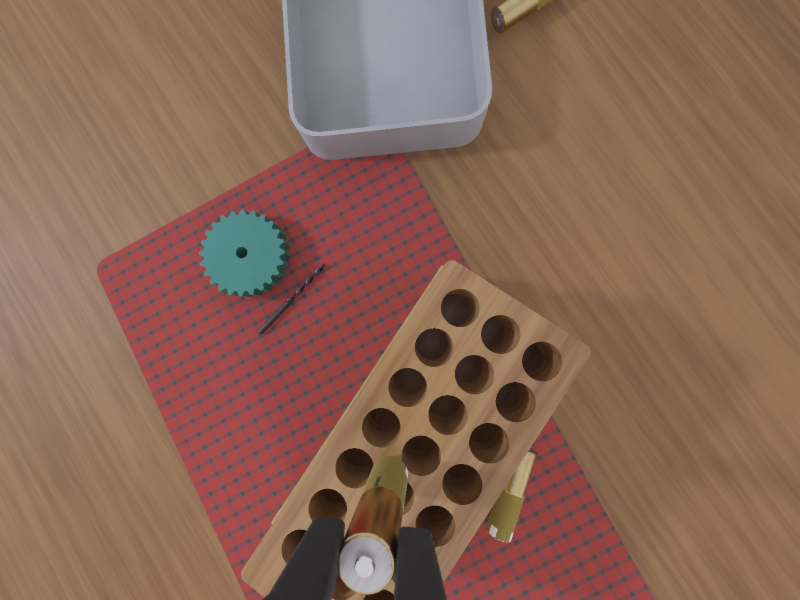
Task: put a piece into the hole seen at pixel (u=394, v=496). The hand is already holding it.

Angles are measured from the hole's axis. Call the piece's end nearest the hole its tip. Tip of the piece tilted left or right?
Right
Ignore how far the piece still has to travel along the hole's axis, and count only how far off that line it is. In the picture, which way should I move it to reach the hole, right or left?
right
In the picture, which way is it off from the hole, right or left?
left
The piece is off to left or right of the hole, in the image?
Left
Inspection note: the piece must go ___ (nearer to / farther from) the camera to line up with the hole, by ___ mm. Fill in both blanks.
Farther from, 9 mm
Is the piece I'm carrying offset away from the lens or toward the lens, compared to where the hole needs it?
It's offset toward the lens.
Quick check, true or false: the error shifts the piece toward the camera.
True
